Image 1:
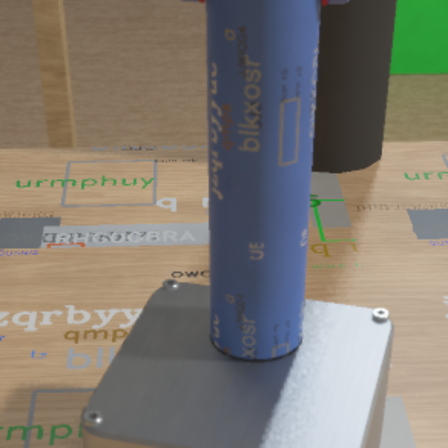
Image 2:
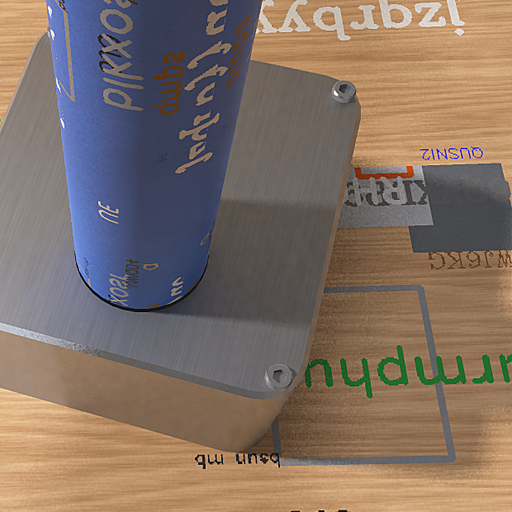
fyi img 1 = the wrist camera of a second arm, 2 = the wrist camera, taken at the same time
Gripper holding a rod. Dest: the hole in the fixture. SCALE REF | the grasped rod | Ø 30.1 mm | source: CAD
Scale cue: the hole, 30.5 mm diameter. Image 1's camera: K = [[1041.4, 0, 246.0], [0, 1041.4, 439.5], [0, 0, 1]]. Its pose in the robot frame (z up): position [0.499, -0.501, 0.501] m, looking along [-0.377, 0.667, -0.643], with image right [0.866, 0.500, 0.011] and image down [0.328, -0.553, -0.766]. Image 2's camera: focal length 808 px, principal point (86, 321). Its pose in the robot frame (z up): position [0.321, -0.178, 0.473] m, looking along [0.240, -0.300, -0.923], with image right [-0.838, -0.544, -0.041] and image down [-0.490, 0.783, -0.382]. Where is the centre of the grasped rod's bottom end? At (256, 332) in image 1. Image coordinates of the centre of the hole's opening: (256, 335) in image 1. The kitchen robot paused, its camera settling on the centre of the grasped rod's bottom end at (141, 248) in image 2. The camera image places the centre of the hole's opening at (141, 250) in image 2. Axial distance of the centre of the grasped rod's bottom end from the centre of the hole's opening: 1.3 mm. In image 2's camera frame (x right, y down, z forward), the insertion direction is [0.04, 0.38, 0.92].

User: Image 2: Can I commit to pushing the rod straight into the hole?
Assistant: Yes. It's lined up and straight, so slide it straight in.
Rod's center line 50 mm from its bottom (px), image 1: (259, 191)
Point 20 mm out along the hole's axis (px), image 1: (257, 282)
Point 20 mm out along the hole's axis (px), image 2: (143, 205)
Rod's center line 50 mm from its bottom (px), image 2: (147, 109)
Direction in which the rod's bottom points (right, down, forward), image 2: [0.04, 0.38, 0.92]
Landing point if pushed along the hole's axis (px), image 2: (141, 250)
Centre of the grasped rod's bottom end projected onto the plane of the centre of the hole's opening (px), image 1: (256, 335)
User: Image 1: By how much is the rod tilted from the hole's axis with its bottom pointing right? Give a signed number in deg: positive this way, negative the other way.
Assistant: 0
